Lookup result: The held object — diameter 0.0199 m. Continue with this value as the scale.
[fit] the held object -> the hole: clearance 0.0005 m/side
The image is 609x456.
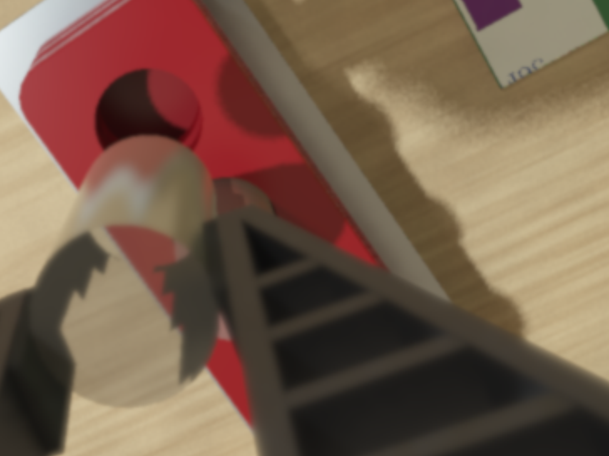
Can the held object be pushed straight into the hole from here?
No. Tilt the held object's back end 3° right and 4° down in the image, pivoting on its tip. Then guide it straight in.
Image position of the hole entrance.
(148, 121)
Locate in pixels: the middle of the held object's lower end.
(148, 200)
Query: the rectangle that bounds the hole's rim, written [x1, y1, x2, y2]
[94, 68, 202, 174]
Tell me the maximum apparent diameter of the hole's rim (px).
109 px
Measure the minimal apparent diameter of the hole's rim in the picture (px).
105 px
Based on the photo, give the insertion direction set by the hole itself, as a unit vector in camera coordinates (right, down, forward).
[0.05, -0.21, 0.98]
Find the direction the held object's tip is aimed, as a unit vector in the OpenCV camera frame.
[0.10, -0.14, 0.99]
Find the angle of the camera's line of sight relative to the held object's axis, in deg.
12°
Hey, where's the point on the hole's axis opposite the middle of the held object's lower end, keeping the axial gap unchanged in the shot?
(149, 202)
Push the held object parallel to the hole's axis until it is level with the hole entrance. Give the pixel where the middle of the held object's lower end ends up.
(148, 120)
